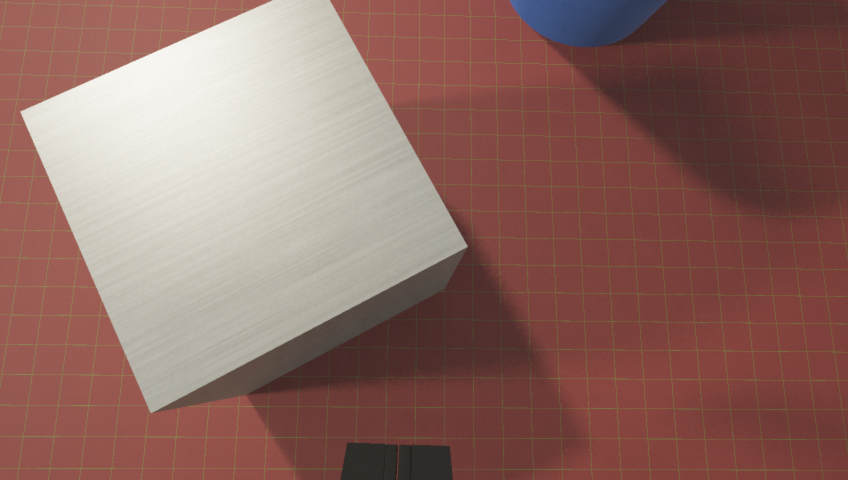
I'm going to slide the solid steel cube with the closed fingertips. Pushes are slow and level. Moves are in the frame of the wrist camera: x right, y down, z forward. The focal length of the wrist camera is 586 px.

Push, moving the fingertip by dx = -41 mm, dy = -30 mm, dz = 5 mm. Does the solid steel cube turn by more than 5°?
Yes.

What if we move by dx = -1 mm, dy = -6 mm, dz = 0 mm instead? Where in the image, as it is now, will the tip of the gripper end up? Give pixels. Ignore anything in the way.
[391, 430]

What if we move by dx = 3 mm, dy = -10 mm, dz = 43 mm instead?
[414, 365]

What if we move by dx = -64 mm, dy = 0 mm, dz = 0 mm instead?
[58, 464]

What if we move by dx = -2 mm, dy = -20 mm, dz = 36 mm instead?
[395, 329]
